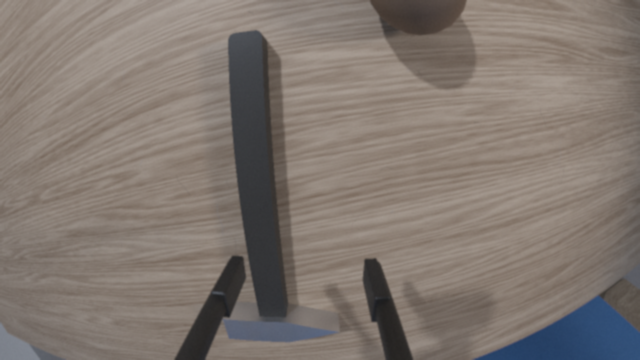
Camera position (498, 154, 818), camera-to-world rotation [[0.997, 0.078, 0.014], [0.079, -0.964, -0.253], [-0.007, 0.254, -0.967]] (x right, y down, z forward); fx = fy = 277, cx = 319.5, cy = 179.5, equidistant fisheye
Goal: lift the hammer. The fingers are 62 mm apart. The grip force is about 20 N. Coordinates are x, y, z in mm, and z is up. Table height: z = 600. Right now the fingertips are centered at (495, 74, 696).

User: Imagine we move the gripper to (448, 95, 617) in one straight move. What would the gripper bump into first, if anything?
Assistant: Nothing

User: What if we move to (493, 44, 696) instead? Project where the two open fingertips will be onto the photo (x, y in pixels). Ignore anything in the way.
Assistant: (245, 308) and (352, 312)

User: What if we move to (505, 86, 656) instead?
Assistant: (275, 219) and (373, 219)
